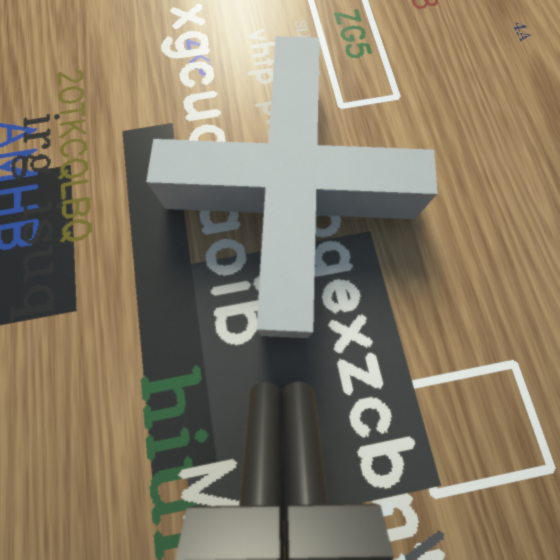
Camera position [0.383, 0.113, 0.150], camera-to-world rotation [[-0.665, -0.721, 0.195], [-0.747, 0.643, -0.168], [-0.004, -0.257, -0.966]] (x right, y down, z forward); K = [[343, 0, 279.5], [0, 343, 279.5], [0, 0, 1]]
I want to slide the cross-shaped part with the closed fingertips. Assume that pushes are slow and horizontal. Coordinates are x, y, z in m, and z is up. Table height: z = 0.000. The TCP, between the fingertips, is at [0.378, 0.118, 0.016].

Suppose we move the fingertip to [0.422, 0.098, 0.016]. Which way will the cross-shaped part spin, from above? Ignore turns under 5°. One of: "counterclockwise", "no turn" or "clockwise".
clockwise
